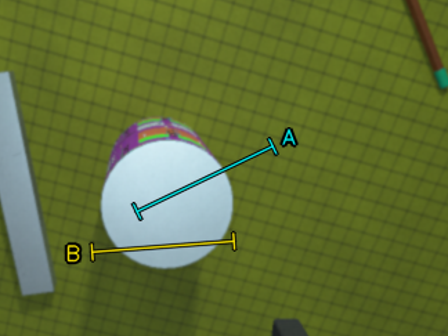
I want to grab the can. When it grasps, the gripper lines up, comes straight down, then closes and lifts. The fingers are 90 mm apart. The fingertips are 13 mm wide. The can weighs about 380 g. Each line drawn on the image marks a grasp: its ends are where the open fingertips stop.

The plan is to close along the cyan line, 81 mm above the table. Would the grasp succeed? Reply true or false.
false
